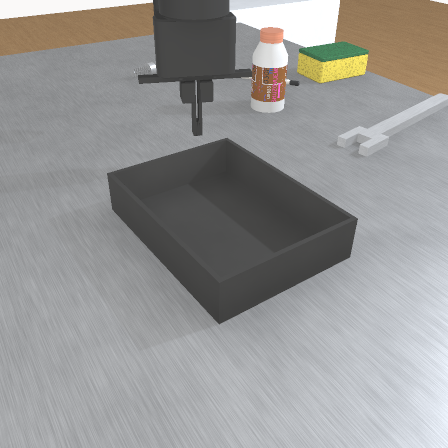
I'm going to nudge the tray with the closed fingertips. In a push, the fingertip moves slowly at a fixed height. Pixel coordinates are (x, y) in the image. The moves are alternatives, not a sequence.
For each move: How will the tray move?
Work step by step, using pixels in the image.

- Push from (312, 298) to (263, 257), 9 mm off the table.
Center of mass: (223, 220)
Looking along the push, its line passes 1 mm left of the center of mass.
That leaves almost no lever to turn it.
Answer: It slides along with almost no turn.

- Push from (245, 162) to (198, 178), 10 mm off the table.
Center of mass: (223, 220)
Looking along the push, its line passes 79 mm right of the center of mass.
Pushing on the right turns it counterclockwise.
Answer: It slides, and turns counterclockwise by about 20° (seen from above).

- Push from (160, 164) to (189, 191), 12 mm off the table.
Center of mass: (223, 220)
Looking along the push, its line passes 1 mm right of the center of mass.
That leaves almost no lever to turn it.
Answer: It slides along with almost no turn.

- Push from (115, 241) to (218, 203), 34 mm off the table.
Center of mass: (223, 220)
Looking along the push, its line passes 1 mm right of the center of mass.
That leaves almost no lever to turn it.
Answer: It slides along with almost no turn.

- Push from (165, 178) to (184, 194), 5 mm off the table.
Center of mass: (223, 220)
Looking along the push, its line passes 1 mm right of the center of mass.
That leaves almost no lever to turn it.
Answer: It slides along with almost no turn.

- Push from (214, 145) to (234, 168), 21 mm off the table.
Center of mass: (223, 220)
Looking along the push, its line passes 40 mm left of the center of mass.
Pushing on the left turns it clockwise.
Answer: It slides, and turns clockwise by about 10° (seen from above).

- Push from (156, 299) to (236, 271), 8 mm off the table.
Center of mass: (223, 220)
Looking along the push, its line passes 61 mm right of the center of mass.
Pushing on the right turns it counterclockwise.
Answer: It slides, and turns counterclockwise by about 20° (seen from above).

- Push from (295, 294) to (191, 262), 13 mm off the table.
Center of mass: (223, 220)
Looking along the push, its line passes 65 mm left of the center of mass.
Pushing on the left turns it clockwise.
Answer: It slides, and turns clockwise by about 30° (seen from above).
